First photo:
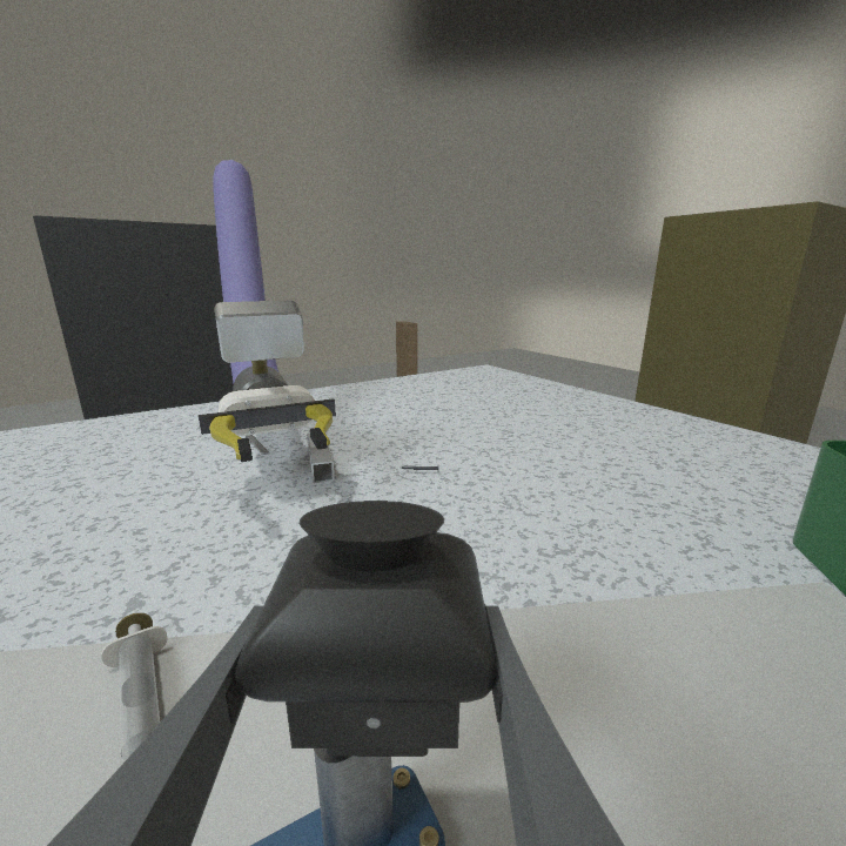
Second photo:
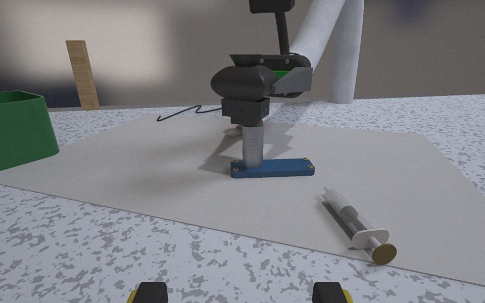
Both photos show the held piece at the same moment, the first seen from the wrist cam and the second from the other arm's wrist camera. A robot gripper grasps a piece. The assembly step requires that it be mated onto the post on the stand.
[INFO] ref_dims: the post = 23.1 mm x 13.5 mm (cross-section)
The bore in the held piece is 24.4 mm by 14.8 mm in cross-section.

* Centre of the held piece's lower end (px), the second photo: (245, 122)
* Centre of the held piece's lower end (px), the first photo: (380, 724)

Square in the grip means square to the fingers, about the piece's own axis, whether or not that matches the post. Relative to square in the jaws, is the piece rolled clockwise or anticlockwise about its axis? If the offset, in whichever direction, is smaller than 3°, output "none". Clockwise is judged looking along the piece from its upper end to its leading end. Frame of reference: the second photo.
none

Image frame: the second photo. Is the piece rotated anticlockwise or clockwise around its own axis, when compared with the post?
Clockwise
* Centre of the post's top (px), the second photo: (253, 125)
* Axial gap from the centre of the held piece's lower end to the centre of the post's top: 2 mm
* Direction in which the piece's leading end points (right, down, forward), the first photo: [0.00, 0.95, 0.32]
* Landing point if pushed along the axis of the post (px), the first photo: (380, 729)
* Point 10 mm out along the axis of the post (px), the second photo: (253, 116)

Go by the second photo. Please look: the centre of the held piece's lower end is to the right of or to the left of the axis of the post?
Left

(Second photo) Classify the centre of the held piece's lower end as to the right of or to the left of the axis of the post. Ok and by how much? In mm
8 mm left
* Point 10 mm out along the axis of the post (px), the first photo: (350, 706)

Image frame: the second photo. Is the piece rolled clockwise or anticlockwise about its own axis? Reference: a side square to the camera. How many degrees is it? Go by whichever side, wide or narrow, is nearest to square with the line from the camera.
24° clockwise
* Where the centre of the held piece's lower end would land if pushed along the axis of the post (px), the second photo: (245, 124)
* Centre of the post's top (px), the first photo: (352, 731)
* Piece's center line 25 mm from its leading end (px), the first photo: (377, 659)

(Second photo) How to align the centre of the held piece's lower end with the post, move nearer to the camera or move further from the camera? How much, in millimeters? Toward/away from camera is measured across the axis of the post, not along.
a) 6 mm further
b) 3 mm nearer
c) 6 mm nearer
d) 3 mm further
b

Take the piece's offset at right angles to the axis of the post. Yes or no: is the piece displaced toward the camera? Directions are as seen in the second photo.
No
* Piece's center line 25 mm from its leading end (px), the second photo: (245, 99)
